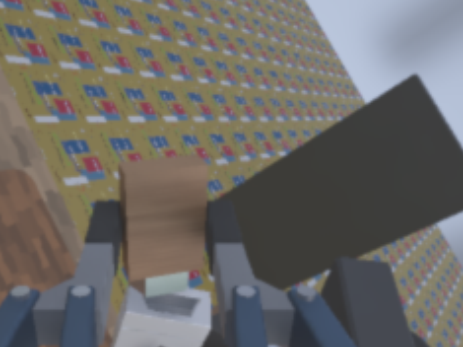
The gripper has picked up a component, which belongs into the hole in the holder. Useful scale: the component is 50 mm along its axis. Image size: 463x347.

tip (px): (162,287)
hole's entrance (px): (169,301)
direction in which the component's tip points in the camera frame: [0.00, 0.88, 0.48]
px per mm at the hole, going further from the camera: 2.0
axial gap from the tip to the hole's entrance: 9.5 mm
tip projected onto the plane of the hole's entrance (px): (157,302)

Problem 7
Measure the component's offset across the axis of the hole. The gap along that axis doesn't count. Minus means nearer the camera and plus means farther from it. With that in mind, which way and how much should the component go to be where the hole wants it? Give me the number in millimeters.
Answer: +2.7 mm

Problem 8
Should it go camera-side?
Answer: No.

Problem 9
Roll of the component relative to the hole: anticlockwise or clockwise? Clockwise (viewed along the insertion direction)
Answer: anticlockwise

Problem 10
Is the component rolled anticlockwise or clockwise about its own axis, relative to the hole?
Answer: anticlockwise

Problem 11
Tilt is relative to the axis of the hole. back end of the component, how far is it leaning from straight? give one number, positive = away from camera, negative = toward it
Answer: +12.5°

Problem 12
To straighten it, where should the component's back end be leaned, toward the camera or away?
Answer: It should be leaned toward the camera.

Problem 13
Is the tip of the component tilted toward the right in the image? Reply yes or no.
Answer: yes
